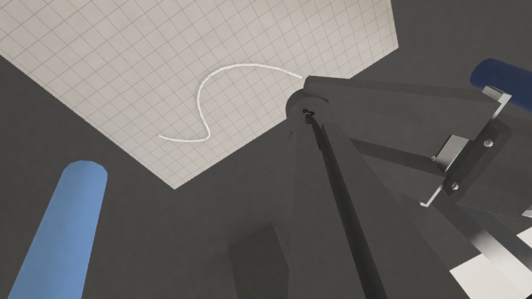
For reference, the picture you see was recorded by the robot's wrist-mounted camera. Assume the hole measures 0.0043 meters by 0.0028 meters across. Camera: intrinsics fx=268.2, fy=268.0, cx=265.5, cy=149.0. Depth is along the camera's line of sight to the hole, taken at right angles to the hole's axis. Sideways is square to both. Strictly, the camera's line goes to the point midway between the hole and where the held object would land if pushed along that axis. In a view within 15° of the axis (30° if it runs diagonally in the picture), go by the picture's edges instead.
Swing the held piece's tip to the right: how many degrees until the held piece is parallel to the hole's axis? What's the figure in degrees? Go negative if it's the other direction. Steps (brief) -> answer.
Tip at (305, 110)
30 mm back along its center line: (315, 133)
If it were straight, that would be at (312, 134)
The difference has a component of 3.2 px to the right
At about 1.92 px/mm, that's 3.2 / 1.92 = 1.7 mm
Its back end leans asin(1.7 / 30) = 3° that way, so its tip points to the left
=> 3

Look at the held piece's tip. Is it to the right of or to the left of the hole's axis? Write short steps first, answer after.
Tip at (305, 110), hole at (311, 113)
Gap along the axis ≈ 1.3 mm
Pushed straight in, it lands at (305, 109)
Its miss has a component of 4.7 px to the left
Scale that way ≈ 1.61 px/mm
Offset = 4.7 / 1.61 = 2.9 mm
=> left

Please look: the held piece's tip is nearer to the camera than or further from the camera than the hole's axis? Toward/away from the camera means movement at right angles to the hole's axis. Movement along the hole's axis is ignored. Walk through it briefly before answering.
Tip at (305, 110), hole at (311, 113)
Gap along the axis ≈ 1.3 mm
Pushed straight in, it lands at (305, 109)
Its miss has a component of 5.3 px nearer to the camera
Scale that way ≈ 1.43 px/mm
Offset = 5.3 / 1.43 = 3.7 mm
=> nearer
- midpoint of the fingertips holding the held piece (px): (315, 133)
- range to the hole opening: 17.4 cm
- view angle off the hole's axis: 26 degrees
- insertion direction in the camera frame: [0.00, -0.53, 0.85]
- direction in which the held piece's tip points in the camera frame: [-0.06, -0.52, 0.85]
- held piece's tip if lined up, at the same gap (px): (311, 114)
